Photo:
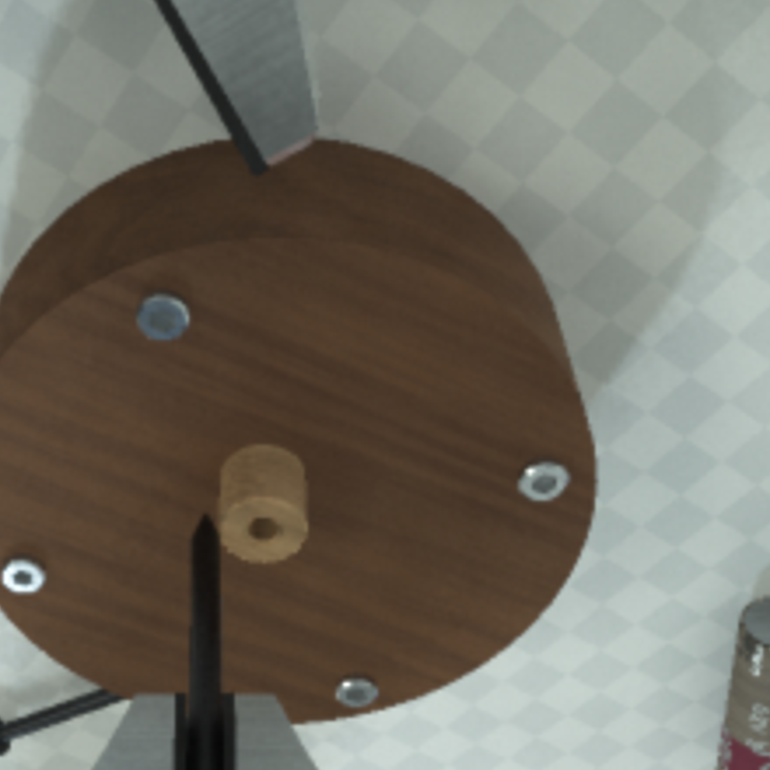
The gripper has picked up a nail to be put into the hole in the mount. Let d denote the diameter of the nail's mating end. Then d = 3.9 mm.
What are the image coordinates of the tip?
(206, 513)
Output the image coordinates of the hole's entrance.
(262, 532)
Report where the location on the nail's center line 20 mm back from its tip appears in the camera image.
(205, 606)
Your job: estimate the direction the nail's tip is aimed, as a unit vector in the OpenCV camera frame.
[0.00, -0.64, 0.77]
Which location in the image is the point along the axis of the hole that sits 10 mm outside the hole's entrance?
(263, 582)
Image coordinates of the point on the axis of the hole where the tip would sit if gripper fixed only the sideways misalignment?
(262, 533)
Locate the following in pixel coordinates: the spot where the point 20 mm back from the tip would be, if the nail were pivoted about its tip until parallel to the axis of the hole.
(202, 618)
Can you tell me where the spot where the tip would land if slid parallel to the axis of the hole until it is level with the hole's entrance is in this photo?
(206, 512)
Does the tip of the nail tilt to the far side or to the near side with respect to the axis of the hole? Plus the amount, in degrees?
6° to the far side
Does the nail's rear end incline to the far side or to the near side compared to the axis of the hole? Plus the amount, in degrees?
6° to the near side
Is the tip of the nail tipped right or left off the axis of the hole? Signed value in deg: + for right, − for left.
-1
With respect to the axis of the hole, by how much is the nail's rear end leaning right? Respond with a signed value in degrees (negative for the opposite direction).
1
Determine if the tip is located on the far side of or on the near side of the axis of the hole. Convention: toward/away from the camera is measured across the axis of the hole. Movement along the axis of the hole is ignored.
Near side
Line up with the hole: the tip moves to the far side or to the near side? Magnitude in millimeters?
3.5 mm to the far side
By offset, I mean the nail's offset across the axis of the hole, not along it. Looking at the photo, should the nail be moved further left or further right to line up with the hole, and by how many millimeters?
Further right, 7.9 mm
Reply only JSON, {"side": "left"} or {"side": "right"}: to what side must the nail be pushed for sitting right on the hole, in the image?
{"side": "right"}
